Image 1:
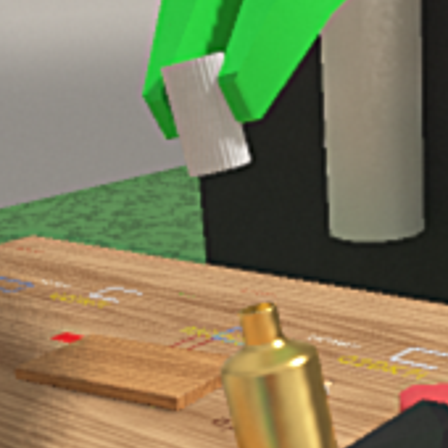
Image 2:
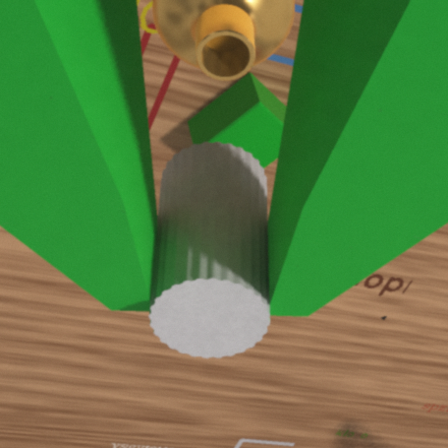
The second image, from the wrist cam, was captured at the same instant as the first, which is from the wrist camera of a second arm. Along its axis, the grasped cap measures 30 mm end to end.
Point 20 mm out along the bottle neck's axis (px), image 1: (241, 240)
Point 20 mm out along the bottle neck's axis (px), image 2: (228, 119)
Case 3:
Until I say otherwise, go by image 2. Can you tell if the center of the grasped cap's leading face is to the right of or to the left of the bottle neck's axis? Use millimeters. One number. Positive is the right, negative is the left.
-3
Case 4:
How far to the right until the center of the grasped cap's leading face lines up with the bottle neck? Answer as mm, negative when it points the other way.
3
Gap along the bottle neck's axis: 41 mm
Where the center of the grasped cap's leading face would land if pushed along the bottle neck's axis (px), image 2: (211, 45)
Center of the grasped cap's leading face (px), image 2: (214, 183)
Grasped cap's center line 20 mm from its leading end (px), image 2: (211, 270)
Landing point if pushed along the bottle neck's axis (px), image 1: (251, 306)
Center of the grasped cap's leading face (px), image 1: (219, 168)
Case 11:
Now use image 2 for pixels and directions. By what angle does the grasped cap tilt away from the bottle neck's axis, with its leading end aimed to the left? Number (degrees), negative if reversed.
-2
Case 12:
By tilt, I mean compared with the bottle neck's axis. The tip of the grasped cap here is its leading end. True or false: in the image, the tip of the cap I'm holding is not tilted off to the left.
True
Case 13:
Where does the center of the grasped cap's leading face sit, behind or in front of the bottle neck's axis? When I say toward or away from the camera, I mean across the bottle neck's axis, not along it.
In front
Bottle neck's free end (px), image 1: (256, 308)
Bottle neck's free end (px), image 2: (225, 56)
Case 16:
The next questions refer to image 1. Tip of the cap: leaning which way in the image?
Right
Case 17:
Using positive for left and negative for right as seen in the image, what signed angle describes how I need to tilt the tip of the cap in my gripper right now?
2°
